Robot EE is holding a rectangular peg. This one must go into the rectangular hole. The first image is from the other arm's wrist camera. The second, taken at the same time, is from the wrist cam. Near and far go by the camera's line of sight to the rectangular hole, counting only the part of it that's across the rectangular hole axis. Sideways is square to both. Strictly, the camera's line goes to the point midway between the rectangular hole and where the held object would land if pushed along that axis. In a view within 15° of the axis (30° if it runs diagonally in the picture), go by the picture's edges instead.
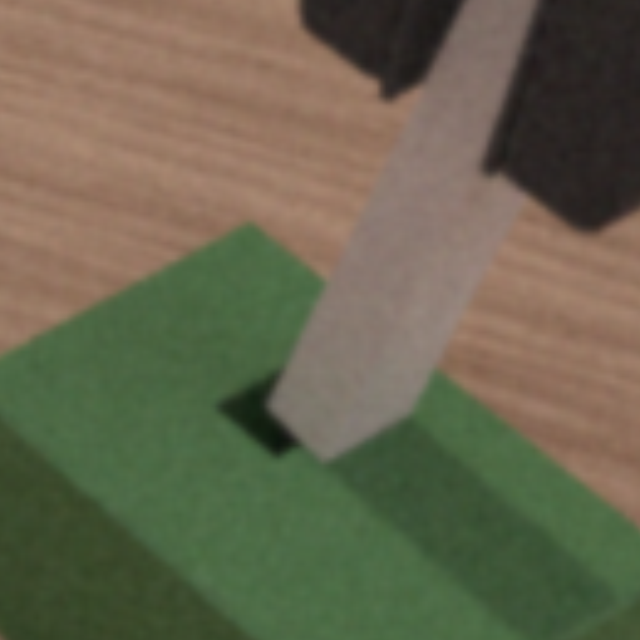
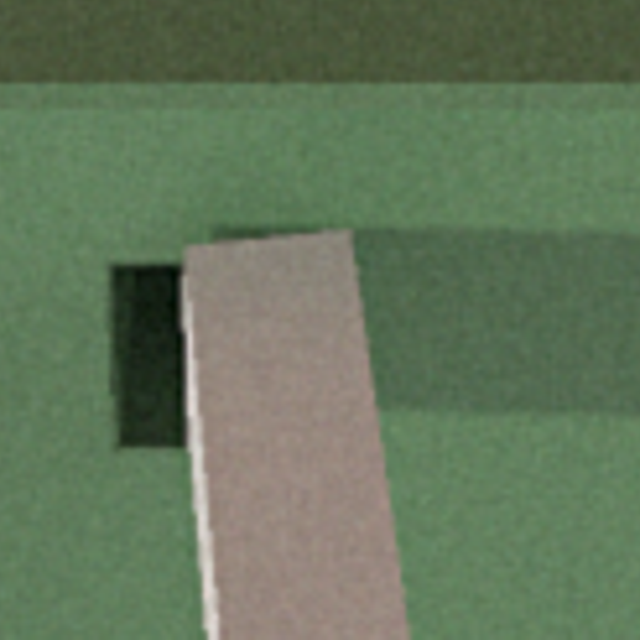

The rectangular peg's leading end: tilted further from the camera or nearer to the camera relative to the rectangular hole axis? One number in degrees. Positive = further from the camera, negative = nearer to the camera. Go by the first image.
4.3

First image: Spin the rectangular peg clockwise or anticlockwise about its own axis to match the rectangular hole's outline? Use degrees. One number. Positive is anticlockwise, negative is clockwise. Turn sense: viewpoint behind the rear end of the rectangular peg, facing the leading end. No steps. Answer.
0.0

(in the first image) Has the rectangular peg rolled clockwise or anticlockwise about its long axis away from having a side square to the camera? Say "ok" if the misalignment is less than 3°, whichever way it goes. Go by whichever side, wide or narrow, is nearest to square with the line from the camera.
clockwise

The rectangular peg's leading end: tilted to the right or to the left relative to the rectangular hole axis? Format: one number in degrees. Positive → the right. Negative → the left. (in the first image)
-6.1
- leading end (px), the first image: (337, 410)
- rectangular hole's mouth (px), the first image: (289, 406)
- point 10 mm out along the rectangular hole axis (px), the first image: (320, 304)
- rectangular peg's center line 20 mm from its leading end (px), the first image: (433, 225)
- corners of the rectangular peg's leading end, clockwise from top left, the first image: (266, 406), (351, 359), (409, 414), (324, 463)
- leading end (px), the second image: (268, 329)
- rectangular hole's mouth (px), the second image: (200, 361)
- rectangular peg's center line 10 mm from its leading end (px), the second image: (298, 581)
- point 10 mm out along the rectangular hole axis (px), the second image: (182, 614)
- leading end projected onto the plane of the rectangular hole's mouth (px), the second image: (269, 316)
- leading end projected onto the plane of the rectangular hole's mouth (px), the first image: (336, 415)
